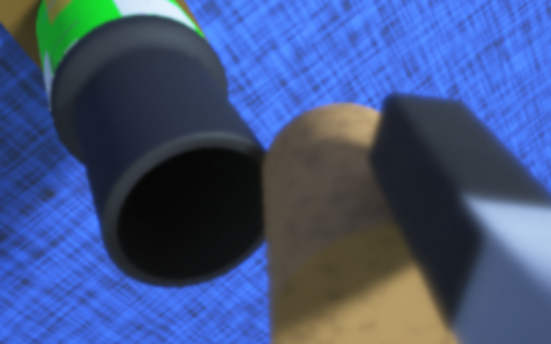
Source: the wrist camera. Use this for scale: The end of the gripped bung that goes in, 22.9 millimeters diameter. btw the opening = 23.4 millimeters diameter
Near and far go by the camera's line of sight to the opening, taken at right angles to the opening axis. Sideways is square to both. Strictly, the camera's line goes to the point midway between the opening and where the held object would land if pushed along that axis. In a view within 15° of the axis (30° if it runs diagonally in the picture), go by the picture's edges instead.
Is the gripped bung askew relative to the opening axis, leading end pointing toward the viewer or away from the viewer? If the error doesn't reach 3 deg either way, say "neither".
away
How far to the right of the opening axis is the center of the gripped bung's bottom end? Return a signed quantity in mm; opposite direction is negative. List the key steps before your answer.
Leading end at [336, 170], opening at [198, 216]
Gap along the axis ≈ 3.6 mm
Pushed straight in, it lands at [324, 157]
Its miss has a component of 137.6 px to the right
Scale that way ≈ 6.78 px/mm
Offset = 137.6 / 6.78 = 20.3 mm
=> 20.3
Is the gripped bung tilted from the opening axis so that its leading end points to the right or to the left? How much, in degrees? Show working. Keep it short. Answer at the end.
Leading end at [336, 170]
30 mm back along its center line: [390, 322]
If it were straight, that would be at [472, 322]
The difference has a component of 70.2 px to the left
At about 9.72 px/mm, that's 70.2 / 9.72 = 7.2 mm
Its back end leans asin(7.2 / 30) = 14° that way, so its leading end points to the right
=> 14 deg right
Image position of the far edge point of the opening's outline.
[234, 260]
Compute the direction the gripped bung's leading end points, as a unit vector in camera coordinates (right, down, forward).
[-0.07, -0.41, 0.91]
